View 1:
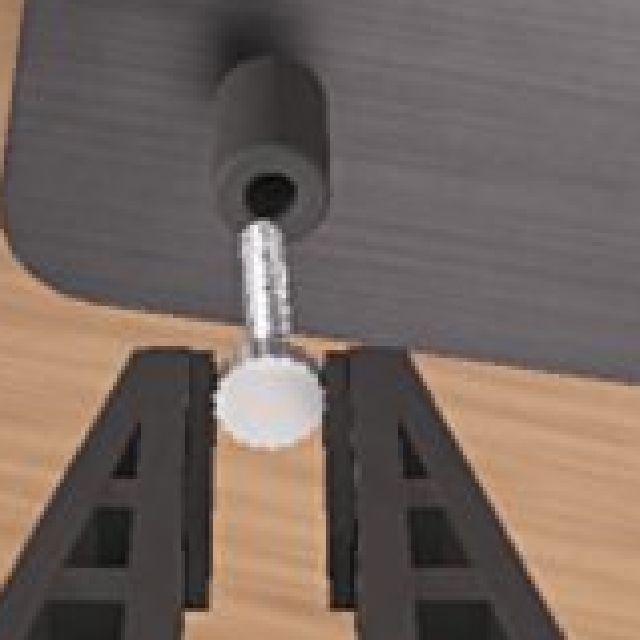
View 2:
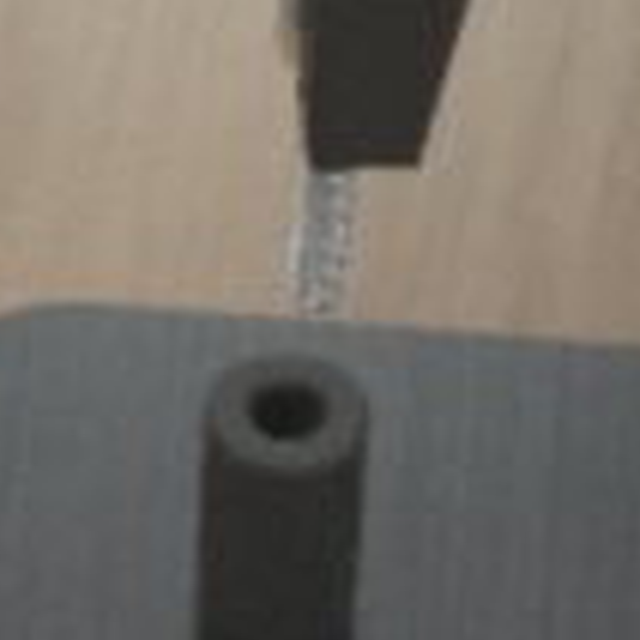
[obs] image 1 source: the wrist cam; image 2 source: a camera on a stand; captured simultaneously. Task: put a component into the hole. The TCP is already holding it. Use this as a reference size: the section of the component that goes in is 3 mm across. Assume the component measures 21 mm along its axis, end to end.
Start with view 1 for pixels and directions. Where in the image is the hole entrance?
[271, 198]

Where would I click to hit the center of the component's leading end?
[262, 239]

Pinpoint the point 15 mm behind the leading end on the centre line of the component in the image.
[267, 352]

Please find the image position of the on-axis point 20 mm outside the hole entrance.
[272, 350]

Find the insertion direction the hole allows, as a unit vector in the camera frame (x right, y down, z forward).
[0.00, -0.60, 0.80]

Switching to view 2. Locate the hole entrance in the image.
[287, 409]

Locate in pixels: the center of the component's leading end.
[316, 294]

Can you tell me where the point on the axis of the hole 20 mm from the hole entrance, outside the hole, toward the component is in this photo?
[303, 140]

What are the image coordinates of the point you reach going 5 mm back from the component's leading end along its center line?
[324, 229]

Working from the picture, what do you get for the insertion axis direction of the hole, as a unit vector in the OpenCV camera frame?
[0.00, 0.57, 0.82]

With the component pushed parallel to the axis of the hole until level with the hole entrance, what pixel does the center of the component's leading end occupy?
[310, 398]

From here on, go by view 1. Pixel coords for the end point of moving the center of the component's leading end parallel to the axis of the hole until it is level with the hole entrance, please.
[262, 183]

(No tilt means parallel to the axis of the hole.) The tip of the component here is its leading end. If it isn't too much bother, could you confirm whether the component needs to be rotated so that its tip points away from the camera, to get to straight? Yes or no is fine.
No

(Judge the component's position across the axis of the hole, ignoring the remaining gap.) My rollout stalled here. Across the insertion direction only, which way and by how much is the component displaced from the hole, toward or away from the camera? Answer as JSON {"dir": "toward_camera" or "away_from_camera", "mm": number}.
{"dir": "toward_camera", "mm": 1.3}

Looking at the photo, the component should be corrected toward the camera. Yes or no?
No

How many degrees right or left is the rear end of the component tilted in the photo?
2° right.
